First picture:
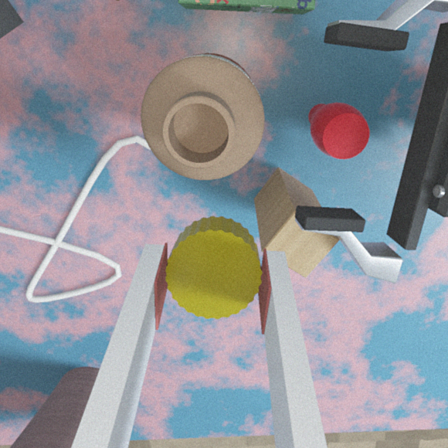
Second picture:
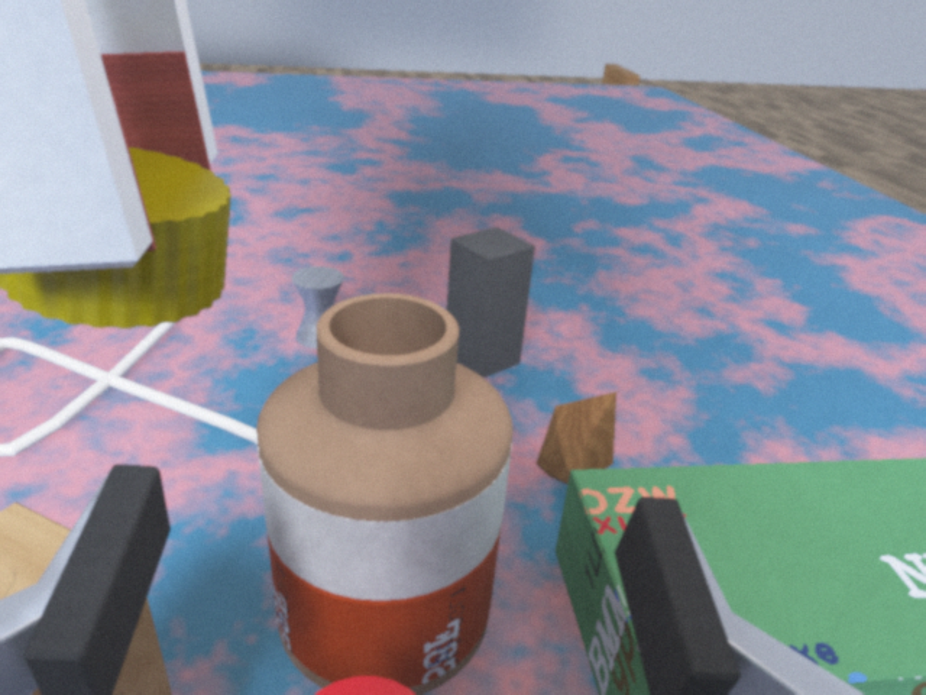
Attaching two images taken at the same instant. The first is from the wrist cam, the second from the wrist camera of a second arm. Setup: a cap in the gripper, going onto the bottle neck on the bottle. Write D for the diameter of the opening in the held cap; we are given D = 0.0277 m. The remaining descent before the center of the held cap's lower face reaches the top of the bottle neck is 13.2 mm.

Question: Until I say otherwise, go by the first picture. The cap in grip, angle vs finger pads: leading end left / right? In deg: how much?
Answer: 1.2° right
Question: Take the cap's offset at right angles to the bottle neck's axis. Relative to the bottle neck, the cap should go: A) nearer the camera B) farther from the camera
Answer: A
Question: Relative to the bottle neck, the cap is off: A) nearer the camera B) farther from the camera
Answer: B
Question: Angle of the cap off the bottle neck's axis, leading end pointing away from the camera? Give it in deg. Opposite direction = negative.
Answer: +9.5
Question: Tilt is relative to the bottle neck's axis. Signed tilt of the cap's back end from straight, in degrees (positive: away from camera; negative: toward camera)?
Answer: -9.5°
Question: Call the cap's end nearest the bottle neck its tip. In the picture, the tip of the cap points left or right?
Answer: right
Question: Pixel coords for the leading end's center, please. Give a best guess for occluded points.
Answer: (215, 256)
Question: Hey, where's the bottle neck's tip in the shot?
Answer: (198, 134)
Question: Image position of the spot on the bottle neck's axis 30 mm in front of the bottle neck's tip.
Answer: (189, 157)
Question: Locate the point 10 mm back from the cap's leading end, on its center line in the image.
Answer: (214, 267)
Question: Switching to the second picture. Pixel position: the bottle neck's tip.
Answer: (388, 324)
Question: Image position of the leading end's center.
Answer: (118, 277)
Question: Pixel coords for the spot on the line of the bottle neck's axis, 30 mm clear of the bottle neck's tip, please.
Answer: (390, 167)
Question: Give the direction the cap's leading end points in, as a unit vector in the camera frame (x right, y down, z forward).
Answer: [-0.23, 0.85, 0.48]
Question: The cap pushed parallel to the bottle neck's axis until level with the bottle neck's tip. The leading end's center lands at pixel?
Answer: (133, 347)
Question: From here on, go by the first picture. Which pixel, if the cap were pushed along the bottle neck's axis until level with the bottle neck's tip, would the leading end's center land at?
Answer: (217, 239)
